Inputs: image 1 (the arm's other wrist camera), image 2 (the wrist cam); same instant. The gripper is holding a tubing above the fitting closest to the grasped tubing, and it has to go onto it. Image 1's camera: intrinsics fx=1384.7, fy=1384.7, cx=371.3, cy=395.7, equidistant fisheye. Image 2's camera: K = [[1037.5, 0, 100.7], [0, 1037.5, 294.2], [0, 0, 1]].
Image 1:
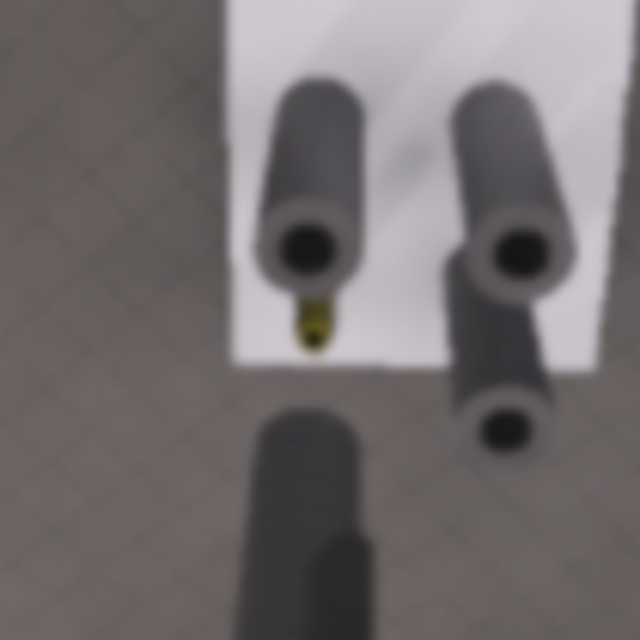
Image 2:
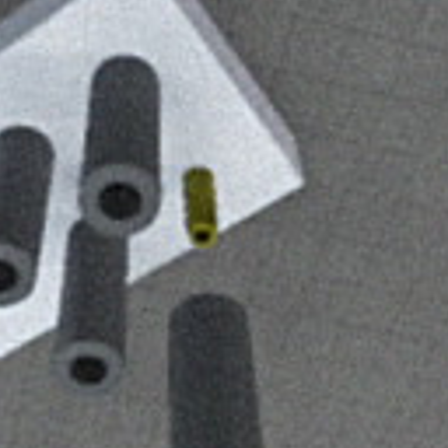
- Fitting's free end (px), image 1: (313, 340)
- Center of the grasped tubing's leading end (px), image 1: (307, 450)
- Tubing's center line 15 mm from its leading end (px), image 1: (302, 535)
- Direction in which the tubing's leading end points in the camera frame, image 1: [0.00, -0.55, 0.83]
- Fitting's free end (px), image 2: (202, 236)
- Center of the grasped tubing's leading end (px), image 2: (207, 324)
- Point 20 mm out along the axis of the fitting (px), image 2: (207, 309)
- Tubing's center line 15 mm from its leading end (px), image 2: (212, 392)
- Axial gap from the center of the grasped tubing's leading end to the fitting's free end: 23.8 mm
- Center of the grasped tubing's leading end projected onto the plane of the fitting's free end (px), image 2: (201, 235)
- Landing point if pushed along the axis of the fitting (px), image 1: (315, 339)

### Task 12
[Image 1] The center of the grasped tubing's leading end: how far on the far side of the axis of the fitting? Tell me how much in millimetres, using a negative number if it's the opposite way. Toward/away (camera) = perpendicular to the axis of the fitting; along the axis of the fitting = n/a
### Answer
-0.1
